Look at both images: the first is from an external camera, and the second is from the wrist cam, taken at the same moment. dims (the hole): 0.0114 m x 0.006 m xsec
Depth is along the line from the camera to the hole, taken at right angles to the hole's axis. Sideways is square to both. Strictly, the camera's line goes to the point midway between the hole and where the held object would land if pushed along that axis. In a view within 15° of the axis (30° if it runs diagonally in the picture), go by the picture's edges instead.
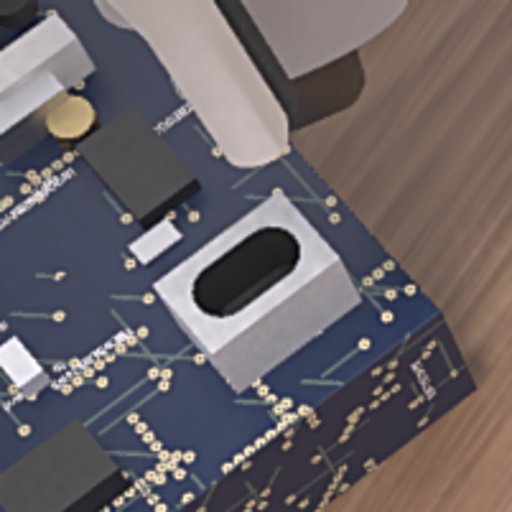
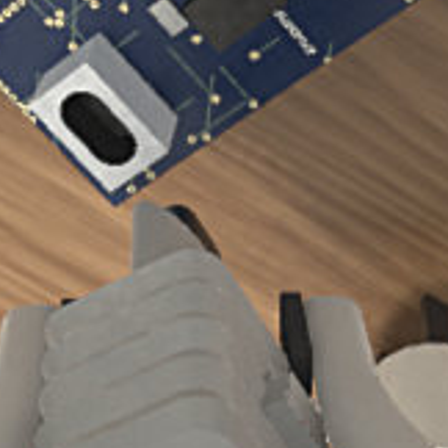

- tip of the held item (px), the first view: (312, 101)
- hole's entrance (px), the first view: (246, 271)
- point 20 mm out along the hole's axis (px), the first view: (184, 168)
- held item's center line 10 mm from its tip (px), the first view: (288, 30)
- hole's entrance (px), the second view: (98, 128)
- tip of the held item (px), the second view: (186, 236)
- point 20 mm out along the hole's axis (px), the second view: (66, 213)
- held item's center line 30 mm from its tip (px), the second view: (193, 399)
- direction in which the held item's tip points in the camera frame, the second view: [-0.02, -0.59, 0.81]
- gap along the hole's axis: 10.2 mm
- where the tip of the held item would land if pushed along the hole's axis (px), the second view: (197, 192)
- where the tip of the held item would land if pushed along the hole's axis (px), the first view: (339, 156)
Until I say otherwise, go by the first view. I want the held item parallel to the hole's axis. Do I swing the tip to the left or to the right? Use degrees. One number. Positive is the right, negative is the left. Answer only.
+5
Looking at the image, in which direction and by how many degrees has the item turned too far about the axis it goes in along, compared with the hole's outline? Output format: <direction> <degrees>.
clockwise 11
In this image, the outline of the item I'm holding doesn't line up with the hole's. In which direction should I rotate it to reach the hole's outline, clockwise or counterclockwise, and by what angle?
Counterclockwise, 11°.
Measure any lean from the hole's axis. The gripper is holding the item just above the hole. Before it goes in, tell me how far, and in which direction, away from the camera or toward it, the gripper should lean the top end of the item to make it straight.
7 degrees, toward the camera
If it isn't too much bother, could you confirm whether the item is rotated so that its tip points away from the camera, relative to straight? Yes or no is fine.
No
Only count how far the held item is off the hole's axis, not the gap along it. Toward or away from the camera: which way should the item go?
Toward the camera
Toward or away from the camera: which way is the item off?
Away from the camera
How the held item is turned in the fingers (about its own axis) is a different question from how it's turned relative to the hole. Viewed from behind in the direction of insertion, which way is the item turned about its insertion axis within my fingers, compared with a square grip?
Anticlockwise
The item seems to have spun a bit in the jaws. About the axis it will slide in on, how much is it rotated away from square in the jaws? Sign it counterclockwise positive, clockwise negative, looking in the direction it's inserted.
28°
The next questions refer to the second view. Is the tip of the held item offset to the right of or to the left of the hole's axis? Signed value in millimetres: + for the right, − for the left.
+13.8
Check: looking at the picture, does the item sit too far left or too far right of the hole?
Too far right
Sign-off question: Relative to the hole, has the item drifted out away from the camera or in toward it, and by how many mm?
Out away from the camera, 4.5 mm
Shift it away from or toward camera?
Toward
